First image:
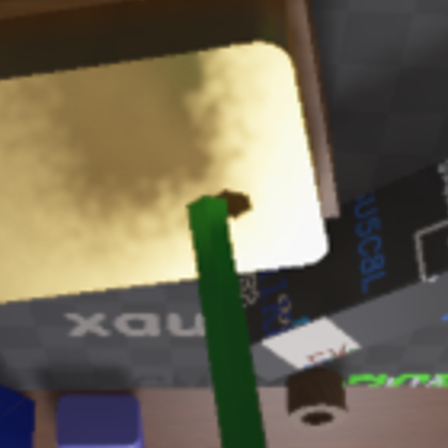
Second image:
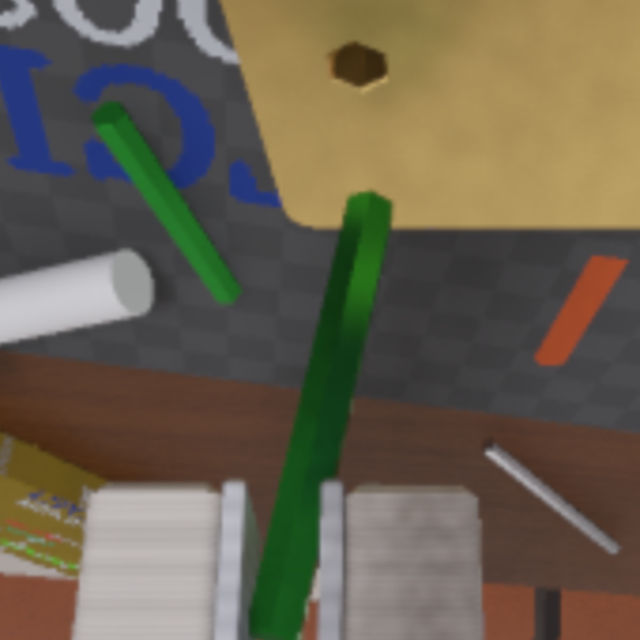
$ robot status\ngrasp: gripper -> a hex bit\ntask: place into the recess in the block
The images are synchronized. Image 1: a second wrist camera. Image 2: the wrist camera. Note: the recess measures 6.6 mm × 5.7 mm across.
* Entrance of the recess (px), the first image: [230, 205]
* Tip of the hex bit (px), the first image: [206, 207]
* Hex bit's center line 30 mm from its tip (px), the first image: [239, 414]
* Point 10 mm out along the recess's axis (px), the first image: [232, 262]
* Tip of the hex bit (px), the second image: [371, 204]
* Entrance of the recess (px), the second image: [357, 67]
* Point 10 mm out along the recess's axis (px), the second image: [348, 143]
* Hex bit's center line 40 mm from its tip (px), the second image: [294, 541]
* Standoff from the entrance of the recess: 8.9 mm
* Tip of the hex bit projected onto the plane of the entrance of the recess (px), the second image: [378, 140]
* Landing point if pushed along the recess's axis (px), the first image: [205, 153]

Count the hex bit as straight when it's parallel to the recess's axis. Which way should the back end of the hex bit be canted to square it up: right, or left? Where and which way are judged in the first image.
It should be canted left.

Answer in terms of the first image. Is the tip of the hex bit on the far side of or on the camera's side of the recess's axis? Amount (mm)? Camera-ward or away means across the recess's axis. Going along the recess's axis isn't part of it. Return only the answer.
Camera's side, 10.8 mm
